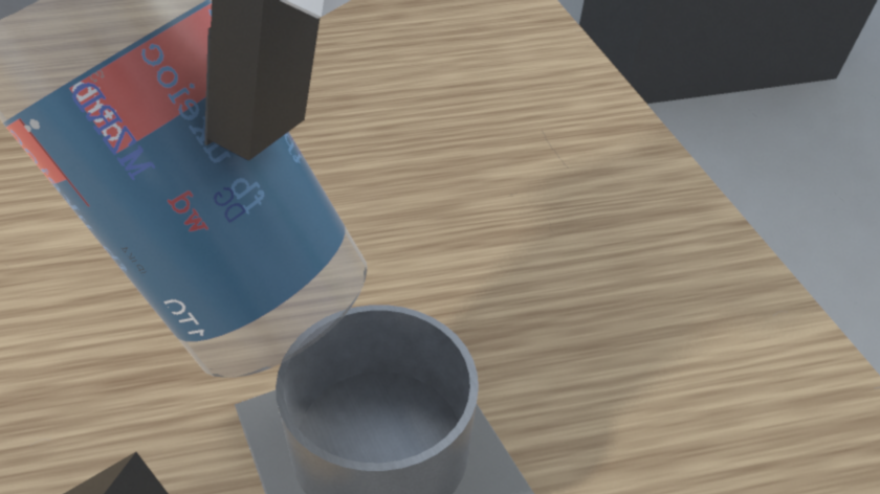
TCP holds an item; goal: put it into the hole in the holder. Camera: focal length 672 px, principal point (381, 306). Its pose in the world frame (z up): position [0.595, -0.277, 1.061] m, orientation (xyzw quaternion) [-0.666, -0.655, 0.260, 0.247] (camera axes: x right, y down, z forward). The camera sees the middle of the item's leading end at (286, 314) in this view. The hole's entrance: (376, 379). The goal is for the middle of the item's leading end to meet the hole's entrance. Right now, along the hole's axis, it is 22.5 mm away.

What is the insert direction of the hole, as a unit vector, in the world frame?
[0.00, 0.00, -1.00]
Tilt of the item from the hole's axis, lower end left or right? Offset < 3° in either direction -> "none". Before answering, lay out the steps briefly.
Lower end at (286, 314)
50 mm back along its center line: (170, 149)
If it were straight, that would be at (255, 155)
The difference has a component of 93.4 px left
At about 4.67 px/mm, that's 93.4 / 4.67 = 20.0 mm
Its top leans asin(20.0 / 50) = 24° that way, so its lower end points right
Answer: Right
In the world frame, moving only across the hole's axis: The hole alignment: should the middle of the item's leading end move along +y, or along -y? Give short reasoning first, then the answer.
Move right ≈ 22.2 mm, along [-0.13, 0.99, 0.00]
Move farther from the camera ≈ -8.2 mm, along [-0.99, -0.13, 0.00]
y: 22.2 × 0.99 + -8.2 × -0.13 = 23.0 mm
Answer: +y
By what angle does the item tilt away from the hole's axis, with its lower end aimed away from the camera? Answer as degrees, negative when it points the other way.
-21
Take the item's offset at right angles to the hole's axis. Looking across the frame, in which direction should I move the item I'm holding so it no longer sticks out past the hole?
To the right.
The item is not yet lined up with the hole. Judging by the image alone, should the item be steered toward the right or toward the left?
Toward the right
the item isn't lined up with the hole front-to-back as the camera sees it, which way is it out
back, away from the camera
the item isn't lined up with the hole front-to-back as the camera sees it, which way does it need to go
forward, toward the camera
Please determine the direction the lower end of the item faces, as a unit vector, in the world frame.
[0.27, 0.44, -0.86]
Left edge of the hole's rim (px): (283, 391)
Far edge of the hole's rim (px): (365, 311)
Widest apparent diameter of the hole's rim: 186 px
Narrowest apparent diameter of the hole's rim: 152 px
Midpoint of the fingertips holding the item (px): (103, 56)
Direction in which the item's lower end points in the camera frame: [0.46, 0.76, 0.45]
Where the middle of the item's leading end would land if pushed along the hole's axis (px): (296, 366)
